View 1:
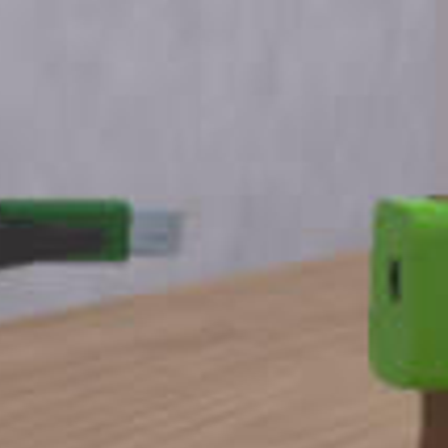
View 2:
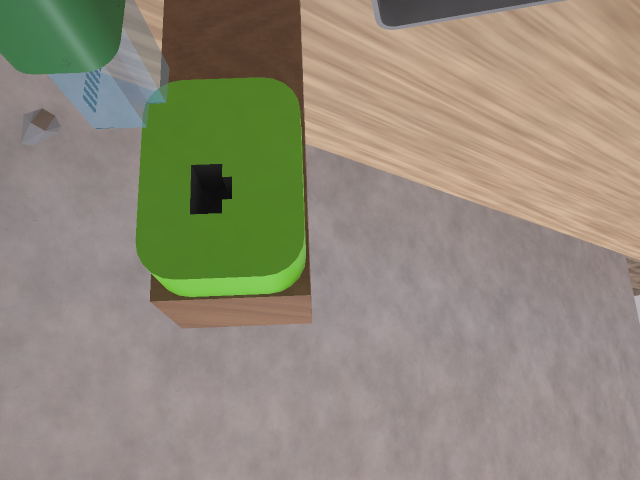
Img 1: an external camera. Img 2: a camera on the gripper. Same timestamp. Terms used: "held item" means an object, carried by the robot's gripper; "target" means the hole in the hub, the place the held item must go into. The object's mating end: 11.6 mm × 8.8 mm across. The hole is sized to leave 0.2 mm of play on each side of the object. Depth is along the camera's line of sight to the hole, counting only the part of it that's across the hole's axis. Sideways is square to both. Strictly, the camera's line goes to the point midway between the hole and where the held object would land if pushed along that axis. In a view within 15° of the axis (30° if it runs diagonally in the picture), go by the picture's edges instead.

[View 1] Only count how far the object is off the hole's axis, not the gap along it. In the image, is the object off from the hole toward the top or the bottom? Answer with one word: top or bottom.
top
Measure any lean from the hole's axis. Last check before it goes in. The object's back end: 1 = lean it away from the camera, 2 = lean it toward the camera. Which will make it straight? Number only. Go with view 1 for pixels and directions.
1
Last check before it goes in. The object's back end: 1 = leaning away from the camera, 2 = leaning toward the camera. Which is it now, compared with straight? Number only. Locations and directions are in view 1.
2
